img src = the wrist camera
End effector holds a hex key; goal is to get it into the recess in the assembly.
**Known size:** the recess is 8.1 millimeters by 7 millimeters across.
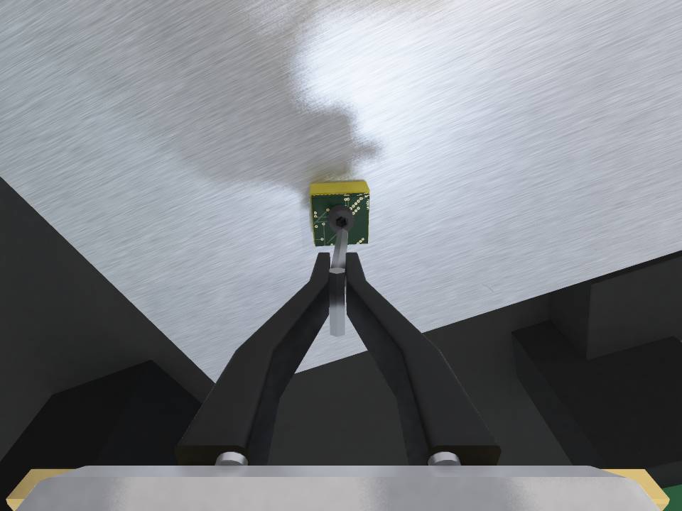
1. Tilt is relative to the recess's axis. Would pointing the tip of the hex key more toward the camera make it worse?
No
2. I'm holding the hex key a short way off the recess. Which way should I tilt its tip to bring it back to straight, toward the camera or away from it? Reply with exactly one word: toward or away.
toward
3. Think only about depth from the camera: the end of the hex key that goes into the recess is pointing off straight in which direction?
Away from the camera
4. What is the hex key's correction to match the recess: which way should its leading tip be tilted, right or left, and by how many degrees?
Left, 4.1 degrees
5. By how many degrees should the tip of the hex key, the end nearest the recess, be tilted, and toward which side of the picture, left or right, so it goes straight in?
4.1° to the left
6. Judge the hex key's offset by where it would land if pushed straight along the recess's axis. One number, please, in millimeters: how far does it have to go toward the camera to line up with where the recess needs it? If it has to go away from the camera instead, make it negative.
+2 mm
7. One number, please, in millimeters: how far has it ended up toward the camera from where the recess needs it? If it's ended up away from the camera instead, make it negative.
-2 mm
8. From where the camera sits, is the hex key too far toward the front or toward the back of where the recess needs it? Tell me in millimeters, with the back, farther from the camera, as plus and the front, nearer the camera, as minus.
+2 mm
